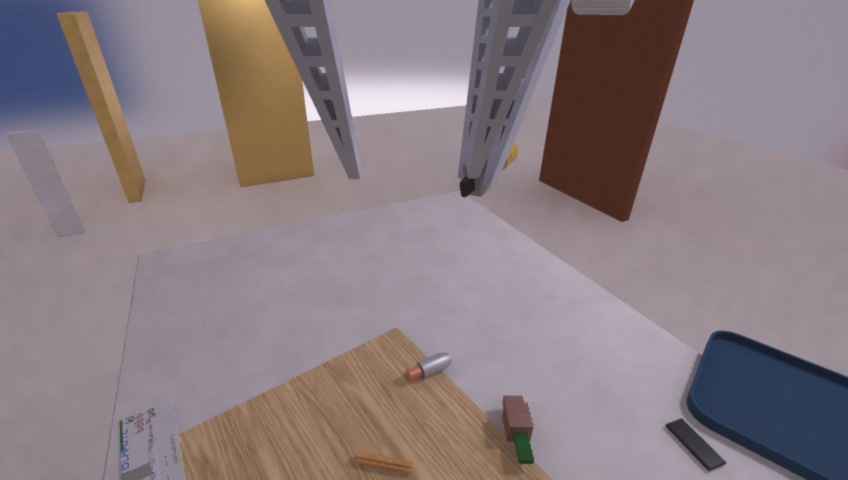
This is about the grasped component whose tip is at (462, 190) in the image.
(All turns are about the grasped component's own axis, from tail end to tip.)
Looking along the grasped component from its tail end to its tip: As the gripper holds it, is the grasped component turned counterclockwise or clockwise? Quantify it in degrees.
clockwise, 6.2 degrees
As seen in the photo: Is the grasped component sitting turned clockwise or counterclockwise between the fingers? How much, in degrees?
counterclockwise, 6.2 degrees
